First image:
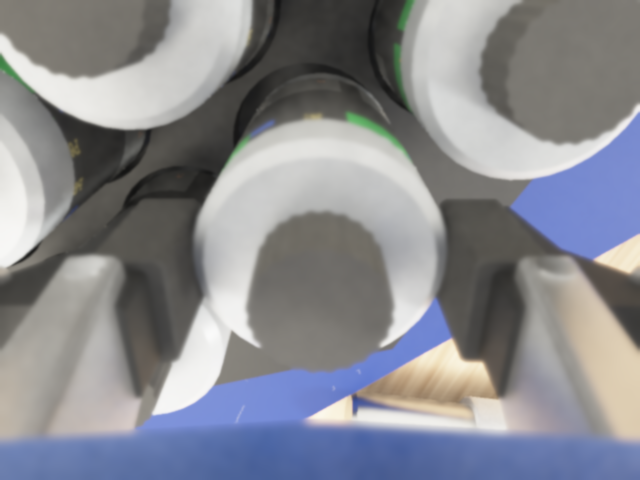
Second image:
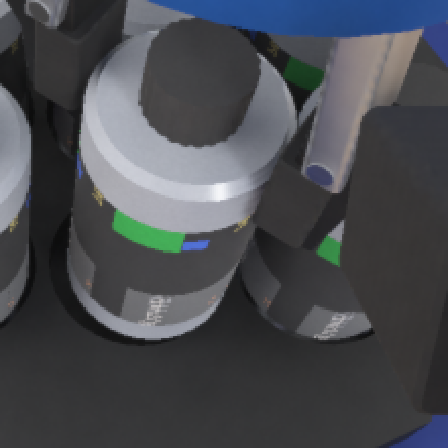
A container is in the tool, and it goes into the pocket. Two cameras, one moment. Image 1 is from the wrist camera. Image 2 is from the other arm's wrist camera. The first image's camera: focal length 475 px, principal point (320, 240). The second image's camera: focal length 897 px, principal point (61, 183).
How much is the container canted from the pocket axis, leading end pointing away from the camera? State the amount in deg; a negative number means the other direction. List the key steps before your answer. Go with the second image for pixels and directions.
If it were straight, the container would be seen about 27° from end-on
It's seen about 27° from end-on
Its tail end leans 27 - 27 = 0°
So: 0
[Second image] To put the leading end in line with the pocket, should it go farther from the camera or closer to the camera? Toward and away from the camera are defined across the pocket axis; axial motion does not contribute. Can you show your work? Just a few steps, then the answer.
The second image: leading end at (146, 267), pocket at (135, 263)
The first image: leading end at (320, 145), pocket at (309, 143)
Let g be the gap along the axis, d the offset away from the second image's camera, and s the offset to the right in the second image
s ≈ 2.9 mm
In the second image it looks -0.1 mm out along the axis: 0.45 g + 0.89 d - 0.01 s = -0.1
In the first image it looks 0.5 mm out along the axis: 0.27 g - 0.88 d - 0.39 s = 0.5
Solving: g = 2.2 mm, d = -1.2 mm
So: farther
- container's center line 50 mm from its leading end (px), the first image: (320, 218)
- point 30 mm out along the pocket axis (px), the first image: (306, 178)
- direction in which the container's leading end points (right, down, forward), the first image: [0.00, -0.45, 0.89]
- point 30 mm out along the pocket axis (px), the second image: (150, 204)
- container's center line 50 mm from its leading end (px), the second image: (176, 158)
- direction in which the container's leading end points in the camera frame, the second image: [-0.04, 0.52, 0.85]
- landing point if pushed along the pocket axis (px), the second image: (145, 270)
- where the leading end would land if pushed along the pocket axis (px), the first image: (319, 143)
